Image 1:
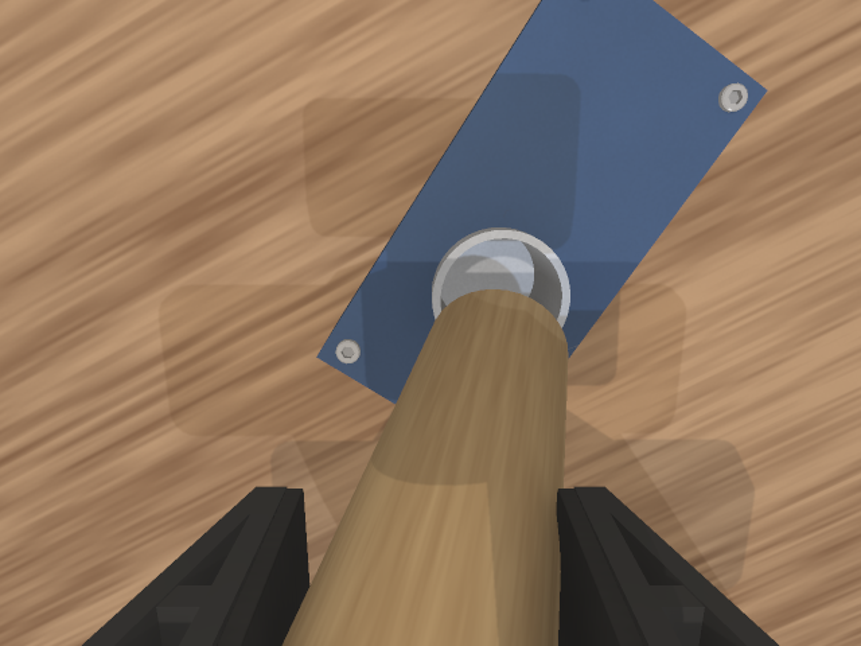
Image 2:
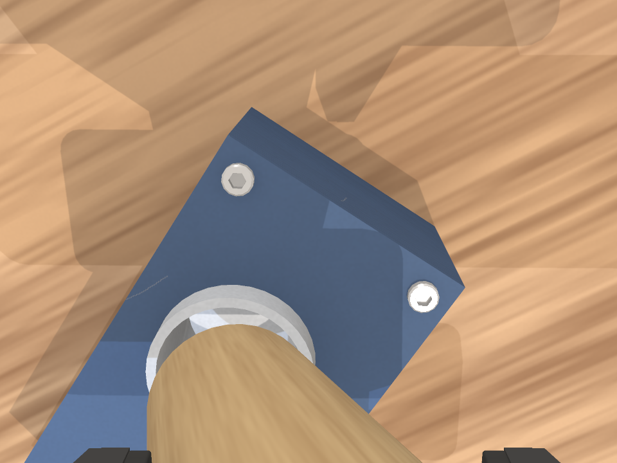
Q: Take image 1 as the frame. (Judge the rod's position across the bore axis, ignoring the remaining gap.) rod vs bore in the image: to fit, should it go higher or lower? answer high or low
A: high
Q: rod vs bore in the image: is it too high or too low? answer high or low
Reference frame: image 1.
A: low
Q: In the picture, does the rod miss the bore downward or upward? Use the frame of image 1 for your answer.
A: It misses downward in the picture.
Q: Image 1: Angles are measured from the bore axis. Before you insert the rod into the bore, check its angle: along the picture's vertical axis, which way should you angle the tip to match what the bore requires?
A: Down
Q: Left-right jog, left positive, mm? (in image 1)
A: -3.1 mm
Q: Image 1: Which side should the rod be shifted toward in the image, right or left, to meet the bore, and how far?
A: Right, 3.1 mm
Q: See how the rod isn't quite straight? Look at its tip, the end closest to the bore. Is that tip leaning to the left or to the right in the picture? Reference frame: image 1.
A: Right
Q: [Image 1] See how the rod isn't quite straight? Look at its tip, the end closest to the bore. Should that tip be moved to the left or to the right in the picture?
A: Left
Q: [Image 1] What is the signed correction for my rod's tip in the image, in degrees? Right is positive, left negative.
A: -14°
